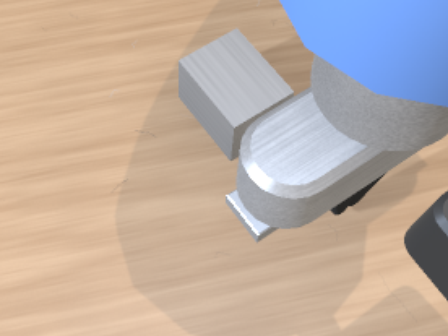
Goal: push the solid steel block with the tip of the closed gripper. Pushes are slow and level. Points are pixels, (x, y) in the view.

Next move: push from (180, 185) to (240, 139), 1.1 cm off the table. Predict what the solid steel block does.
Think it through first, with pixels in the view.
In the view, it goes mostly right.
The center of mass is at (233, 94).
The push's line passes below the center of mass.
Pushing right, below the center of mass, turns it counterclockwise.
Answer: It slides, and turns counterclockwise by about 30° (seen from above).
